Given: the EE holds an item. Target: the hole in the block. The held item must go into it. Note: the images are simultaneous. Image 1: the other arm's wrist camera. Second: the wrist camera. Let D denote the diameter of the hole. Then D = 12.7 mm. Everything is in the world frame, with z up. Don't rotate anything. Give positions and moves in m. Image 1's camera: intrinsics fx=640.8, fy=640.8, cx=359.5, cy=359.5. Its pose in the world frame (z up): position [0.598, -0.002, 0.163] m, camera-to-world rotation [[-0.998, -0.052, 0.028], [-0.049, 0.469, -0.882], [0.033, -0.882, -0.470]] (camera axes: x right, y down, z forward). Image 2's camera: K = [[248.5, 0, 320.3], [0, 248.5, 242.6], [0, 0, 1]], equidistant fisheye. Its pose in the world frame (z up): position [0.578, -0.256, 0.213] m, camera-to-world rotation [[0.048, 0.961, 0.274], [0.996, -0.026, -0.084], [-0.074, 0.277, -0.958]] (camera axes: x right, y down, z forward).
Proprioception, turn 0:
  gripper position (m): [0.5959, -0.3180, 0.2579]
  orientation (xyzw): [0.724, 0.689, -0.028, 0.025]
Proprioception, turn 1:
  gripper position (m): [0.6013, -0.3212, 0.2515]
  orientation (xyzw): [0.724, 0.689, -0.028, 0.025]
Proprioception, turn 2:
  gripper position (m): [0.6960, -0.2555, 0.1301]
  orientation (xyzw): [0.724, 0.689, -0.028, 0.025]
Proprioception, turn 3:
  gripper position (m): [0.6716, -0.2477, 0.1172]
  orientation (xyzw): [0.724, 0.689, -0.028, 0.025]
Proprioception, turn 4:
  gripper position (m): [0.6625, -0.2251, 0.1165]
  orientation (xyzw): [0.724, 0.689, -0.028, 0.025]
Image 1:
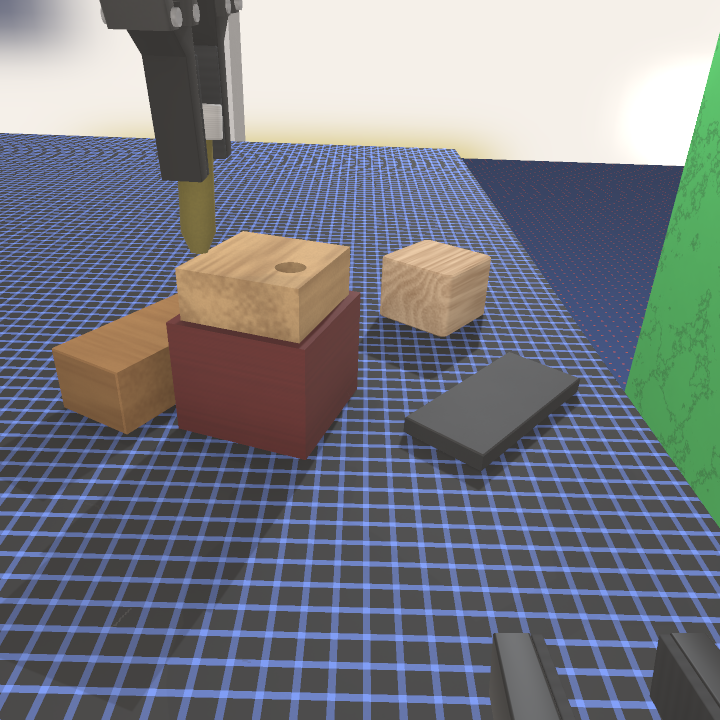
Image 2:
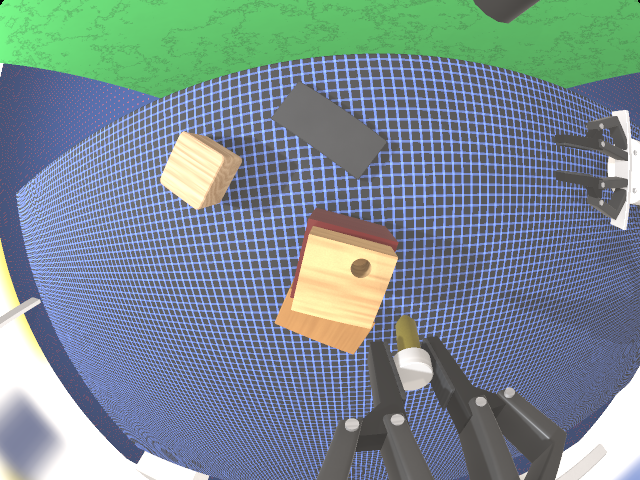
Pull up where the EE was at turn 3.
[0.6716, -0.2477, 0.1172]

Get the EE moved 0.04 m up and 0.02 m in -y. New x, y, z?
[0.6625, -0.2451, 0.1565]

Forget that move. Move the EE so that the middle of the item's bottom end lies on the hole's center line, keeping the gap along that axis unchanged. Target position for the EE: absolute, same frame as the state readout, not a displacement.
[0.6339, -0.2514, 0.1165]
